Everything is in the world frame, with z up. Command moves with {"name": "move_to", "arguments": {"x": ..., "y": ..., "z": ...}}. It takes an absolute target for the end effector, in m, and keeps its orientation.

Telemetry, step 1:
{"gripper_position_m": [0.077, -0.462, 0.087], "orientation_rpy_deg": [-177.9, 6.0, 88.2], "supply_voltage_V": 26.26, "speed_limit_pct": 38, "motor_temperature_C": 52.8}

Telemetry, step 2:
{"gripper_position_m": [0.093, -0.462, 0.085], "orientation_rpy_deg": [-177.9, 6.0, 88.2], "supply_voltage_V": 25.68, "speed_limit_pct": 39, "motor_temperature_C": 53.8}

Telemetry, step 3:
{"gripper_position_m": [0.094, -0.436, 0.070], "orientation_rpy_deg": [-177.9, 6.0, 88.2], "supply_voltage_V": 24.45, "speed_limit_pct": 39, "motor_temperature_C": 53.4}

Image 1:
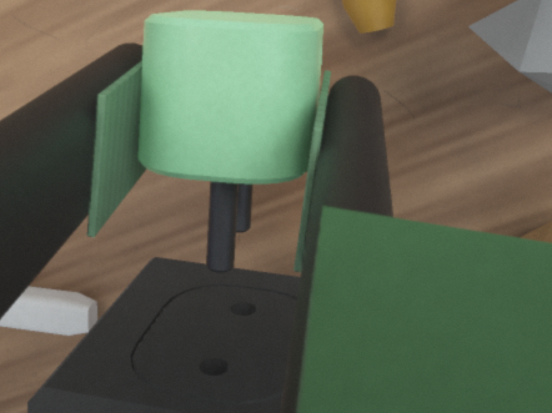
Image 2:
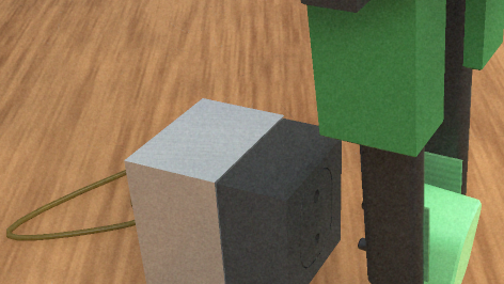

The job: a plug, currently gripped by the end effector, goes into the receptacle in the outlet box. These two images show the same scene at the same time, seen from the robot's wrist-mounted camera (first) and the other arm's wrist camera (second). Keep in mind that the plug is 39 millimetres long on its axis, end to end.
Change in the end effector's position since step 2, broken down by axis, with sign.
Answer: [0.001, 0.026, -0.015]
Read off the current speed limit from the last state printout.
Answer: 39%
